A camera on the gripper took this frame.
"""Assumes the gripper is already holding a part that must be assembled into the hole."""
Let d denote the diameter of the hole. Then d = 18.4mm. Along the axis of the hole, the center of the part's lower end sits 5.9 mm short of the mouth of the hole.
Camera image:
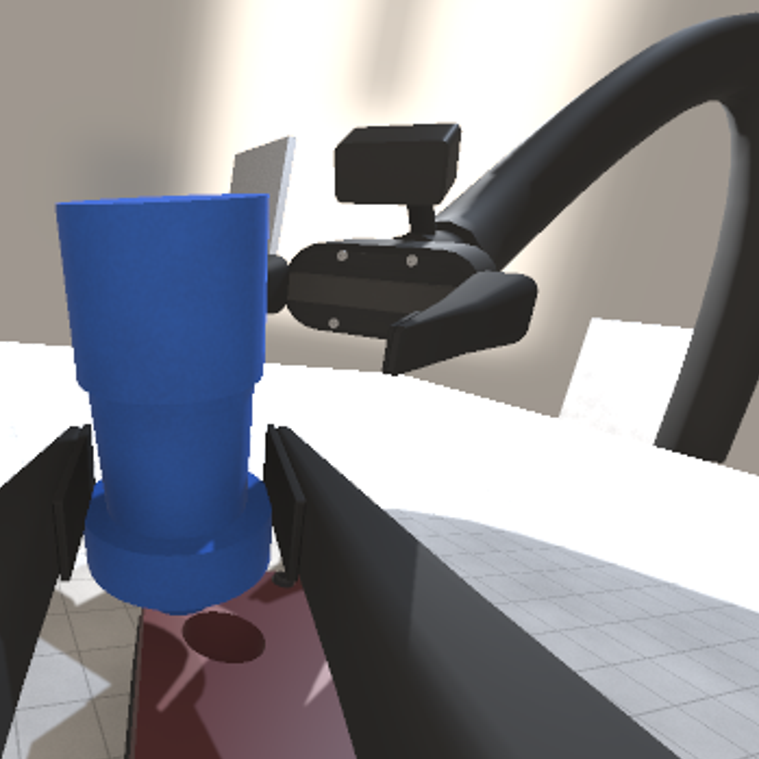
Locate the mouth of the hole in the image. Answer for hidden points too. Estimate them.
(223, 635)

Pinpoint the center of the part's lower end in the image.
(180, 590)

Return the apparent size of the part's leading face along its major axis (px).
71 px

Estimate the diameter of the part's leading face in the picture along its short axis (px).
47 px

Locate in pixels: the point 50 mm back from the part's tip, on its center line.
(170, 377)

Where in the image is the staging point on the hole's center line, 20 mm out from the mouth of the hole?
(238, 553)

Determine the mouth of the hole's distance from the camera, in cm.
13.0 cm

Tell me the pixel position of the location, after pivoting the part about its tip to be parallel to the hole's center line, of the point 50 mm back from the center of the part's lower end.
(213, 370)

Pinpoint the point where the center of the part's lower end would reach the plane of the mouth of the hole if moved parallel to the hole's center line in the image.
(177, 613)

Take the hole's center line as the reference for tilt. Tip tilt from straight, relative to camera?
10° away from the camera.

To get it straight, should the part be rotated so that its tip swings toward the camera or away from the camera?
Toward the camera

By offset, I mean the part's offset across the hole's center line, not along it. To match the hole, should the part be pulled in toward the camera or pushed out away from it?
Pulled in

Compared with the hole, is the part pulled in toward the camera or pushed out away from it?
Pushed out

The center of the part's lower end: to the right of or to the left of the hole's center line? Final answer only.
left

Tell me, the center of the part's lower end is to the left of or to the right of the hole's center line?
left

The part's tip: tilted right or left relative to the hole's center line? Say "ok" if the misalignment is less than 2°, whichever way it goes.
right
